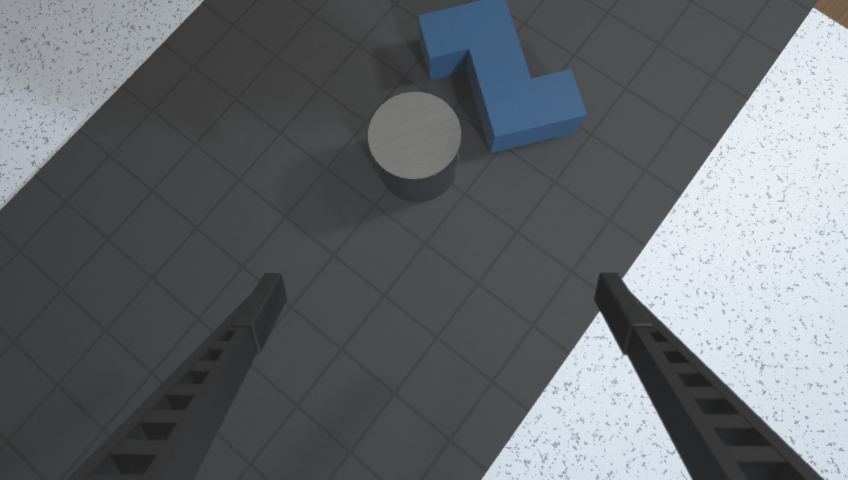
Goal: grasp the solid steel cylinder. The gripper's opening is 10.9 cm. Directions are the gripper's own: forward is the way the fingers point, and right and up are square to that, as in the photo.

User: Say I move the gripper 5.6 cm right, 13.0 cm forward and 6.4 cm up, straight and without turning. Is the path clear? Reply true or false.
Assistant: false

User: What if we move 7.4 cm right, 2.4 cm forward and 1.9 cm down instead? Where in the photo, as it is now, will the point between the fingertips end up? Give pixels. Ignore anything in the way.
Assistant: [618, 289]

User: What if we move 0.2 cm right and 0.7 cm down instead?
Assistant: [444, 302]

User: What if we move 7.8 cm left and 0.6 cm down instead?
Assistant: [224, 301]

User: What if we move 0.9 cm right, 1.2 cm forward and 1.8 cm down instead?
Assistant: [461, 306]
